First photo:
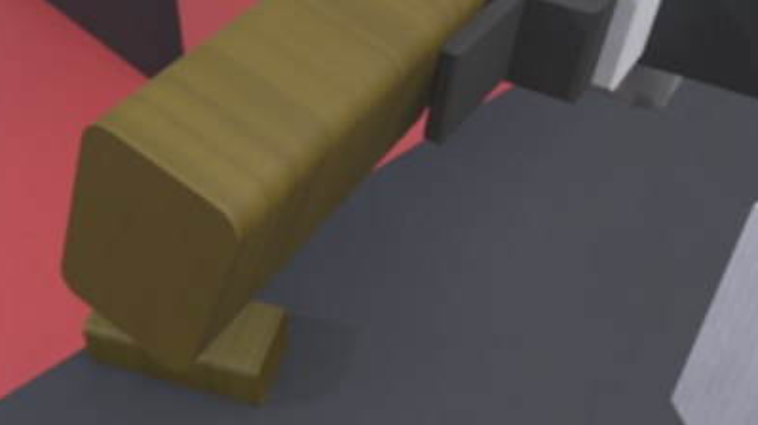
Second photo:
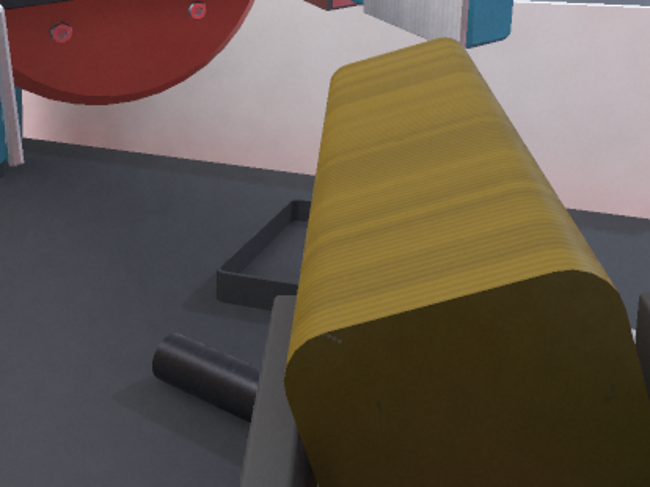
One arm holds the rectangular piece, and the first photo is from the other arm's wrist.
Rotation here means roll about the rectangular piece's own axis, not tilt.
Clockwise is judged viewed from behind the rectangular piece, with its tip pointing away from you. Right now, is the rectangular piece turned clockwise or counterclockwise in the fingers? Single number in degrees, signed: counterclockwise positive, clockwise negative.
16
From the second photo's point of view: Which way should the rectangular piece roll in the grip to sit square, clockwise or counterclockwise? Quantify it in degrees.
16° clockwise
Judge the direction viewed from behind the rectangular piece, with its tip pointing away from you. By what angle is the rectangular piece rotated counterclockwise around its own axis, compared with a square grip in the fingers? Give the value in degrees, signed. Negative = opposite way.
16
